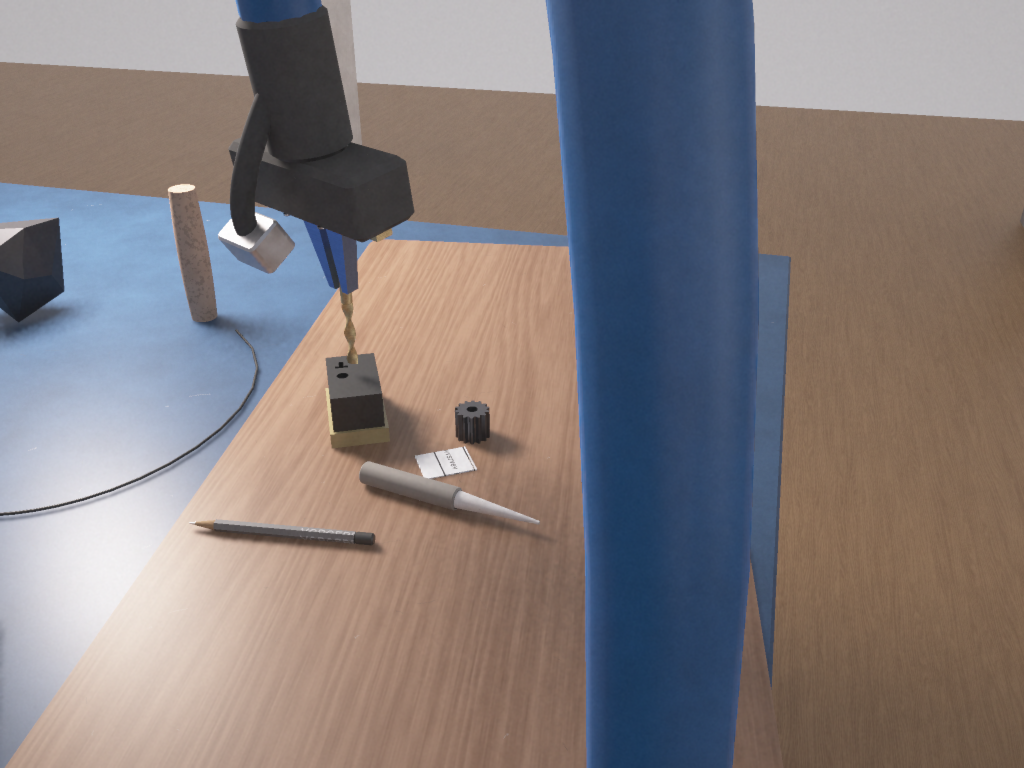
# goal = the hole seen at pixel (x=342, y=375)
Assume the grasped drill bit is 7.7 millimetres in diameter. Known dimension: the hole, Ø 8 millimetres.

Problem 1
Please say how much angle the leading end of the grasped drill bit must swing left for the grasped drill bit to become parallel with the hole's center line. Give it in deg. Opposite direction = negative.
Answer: 0
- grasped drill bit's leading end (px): (352, 362)
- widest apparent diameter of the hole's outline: 12 px
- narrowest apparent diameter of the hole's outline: 6 px
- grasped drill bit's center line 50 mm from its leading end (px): (346, 294)
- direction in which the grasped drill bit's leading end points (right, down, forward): [0.00, 0.87, 0.49]
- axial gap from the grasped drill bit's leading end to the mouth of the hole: 8.2 mm
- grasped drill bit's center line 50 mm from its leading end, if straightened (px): (346, 294)
